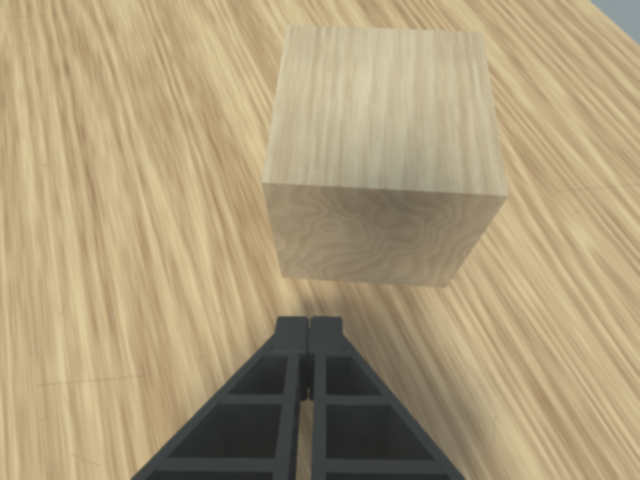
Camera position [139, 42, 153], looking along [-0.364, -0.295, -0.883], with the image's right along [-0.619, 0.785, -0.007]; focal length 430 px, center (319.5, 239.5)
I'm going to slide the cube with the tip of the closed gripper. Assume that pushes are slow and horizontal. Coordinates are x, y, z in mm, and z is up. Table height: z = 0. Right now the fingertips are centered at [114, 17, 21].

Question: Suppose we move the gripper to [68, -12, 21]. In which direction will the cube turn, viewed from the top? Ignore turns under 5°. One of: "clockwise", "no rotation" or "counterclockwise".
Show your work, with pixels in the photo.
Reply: The push goes from [309, 339] to [328, 193].
In the photo, it goes mostly up.
The center of mass is at [372, 166]. Projected to the push's height, it's at [370, 183].
The push's line passes left of the center of mass.
Pushing up, left of the center of mass, turns it clockwise.
Answer: clockwise

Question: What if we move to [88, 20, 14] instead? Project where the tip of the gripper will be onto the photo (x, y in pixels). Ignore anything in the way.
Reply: [367, 290]

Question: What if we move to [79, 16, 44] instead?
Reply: [380, 222]
